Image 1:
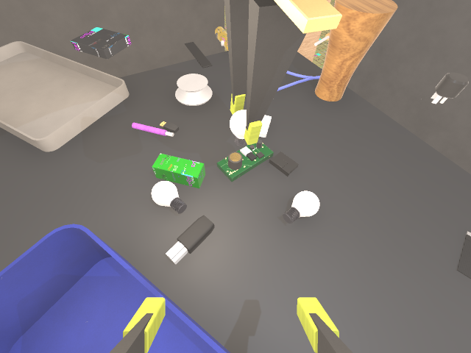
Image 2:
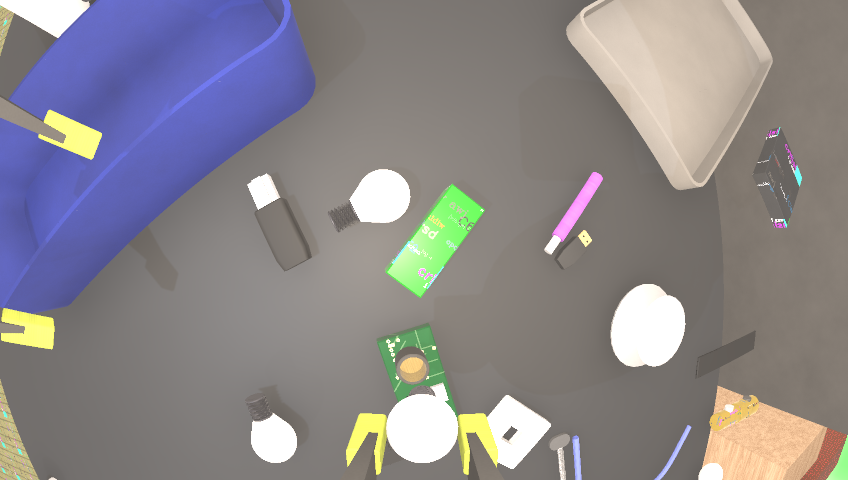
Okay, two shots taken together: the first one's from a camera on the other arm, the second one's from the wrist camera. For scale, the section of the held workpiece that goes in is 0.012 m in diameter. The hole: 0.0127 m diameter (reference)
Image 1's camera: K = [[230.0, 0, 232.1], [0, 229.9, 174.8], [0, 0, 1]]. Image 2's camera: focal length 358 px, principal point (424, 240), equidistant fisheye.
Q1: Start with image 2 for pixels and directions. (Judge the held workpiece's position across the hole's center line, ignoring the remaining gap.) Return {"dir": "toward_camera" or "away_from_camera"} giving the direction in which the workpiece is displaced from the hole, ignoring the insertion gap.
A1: {"dir": "away_from_camera"}

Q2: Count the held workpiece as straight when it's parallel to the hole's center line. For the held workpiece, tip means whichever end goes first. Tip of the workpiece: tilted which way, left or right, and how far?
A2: 7.1° to the right
